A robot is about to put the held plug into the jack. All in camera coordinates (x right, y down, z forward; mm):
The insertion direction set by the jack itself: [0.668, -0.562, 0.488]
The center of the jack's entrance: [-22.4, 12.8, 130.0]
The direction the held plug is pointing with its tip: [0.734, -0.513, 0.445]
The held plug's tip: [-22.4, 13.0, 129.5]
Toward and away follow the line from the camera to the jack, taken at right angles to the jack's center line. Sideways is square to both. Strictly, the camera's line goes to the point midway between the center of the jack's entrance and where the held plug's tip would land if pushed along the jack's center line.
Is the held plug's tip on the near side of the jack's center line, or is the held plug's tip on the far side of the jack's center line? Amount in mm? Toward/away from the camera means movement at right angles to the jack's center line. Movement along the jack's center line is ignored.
near side, 0.5 mm
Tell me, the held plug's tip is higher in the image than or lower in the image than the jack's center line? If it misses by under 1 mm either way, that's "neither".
neither
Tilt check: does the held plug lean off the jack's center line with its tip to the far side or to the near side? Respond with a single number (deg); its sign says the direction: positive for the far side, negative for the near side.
-2.8
